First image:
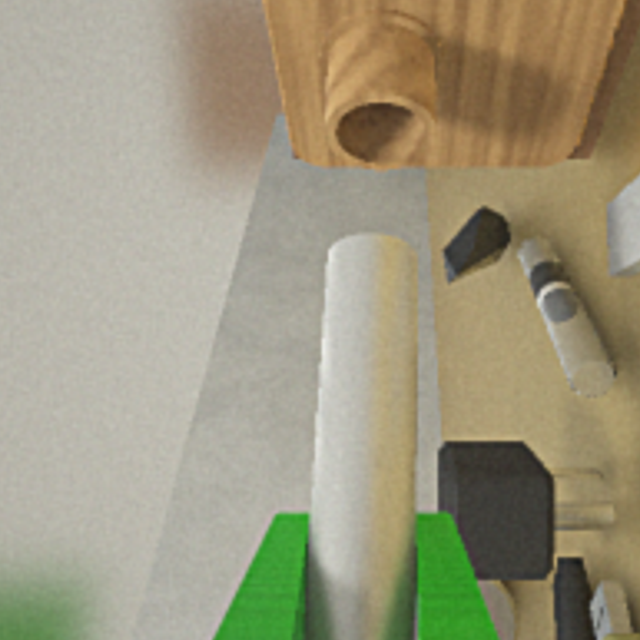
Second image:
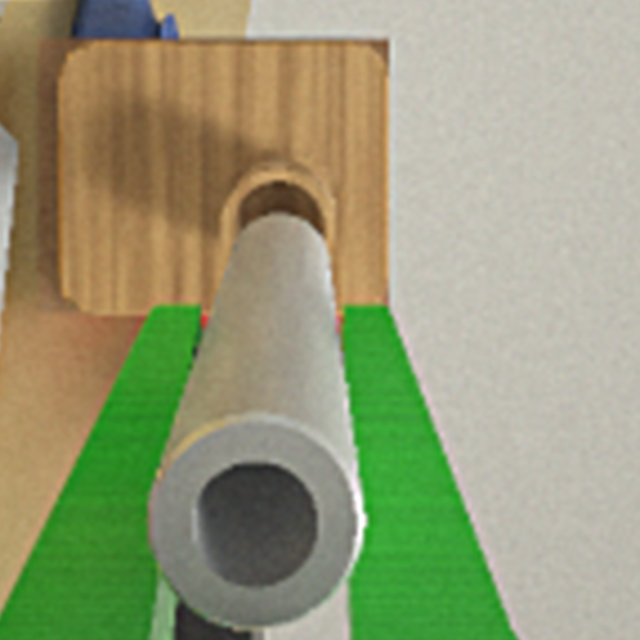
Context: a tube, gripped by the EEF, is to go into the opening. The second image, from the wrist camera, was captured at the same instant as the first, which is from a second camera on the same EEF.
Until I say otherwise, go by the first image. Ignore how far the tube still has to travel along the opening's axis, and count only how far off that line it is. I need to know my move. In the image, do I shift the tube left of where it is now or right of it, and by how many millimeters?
Right of it, 1.2 mm
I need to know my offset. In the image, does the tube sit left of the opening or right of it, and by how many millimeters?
Left of it, 1.2 mm
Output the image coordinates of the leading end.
[372, 258]
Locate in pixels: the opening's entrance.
[380, 134]
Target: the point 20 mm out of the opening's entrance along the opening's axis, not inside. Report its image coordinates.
[379, 218]
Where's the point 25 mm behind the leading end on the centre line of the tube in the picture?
[368, 386]
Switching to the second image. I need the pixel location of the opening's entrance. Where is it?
[278, 227]
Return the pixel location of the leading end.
[279, 263]
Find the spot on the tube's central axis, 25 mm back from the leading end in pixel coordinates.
[275, 302]
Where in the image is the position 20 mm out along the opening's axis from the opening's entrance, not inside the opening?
[274, 247]
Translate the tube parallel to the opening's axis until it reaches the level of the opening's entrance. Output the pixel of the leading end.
[284, 231]
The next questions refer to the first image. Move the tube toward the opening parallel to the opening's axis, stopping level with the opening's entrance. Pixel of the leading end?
[374, 131]
